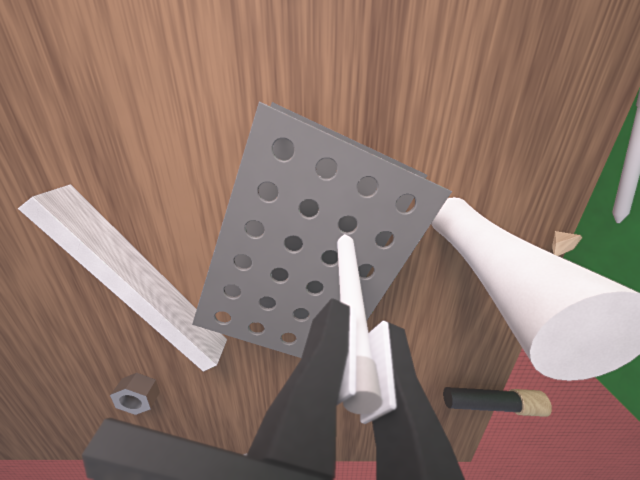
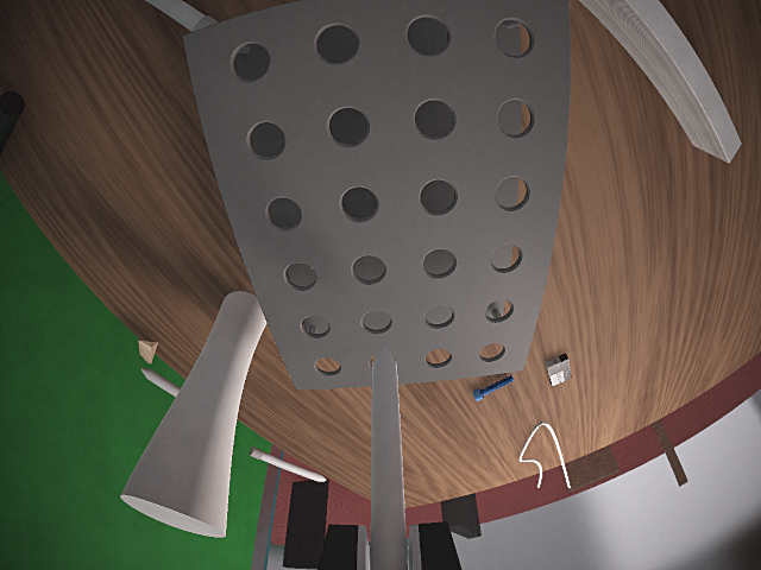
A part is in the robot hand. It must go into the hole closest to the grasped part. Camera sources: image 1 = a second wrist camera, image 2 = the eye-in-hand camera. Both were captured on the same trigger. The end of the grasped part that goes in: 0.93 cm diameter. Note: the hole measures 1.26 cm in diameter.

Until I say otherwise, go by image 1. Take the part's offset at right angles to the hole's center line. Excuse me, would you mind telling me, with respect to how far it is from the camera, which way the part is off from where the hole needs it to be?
Too near the camera

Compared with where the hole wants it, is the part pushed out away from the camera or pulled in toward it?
Pulled in

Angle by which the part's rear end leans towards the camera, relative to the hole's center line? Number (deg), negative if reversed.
-2

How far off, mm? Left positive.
3 mm

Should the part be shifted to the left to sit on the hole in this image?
No

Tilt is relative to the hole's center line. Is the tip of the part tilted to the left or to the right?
The tip is tilted to the right.
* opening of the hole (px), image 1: (347, 225)
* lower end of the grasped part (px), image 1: (344, 236)
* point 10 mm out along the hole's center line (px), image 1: (349, 231)
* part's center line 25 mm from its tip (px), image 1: (347, 259)
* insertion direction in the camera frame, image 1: [0.00, -0.44, 0.90]
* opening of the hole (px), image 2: (376, 322)
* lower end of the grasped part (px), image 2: (384, 349)
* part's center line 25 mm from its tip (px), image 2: (385, 399)
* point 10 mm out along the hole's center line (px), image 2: (376, 338)
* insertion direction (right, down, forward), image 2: [0.00, -0.60, 0.80]
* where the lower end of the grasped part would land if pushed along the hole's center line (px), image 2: (383, 320)
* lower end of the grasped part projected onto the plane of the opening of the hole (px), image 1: (342, 224)

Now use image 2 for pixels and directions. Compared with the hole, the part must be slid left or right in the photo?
Left
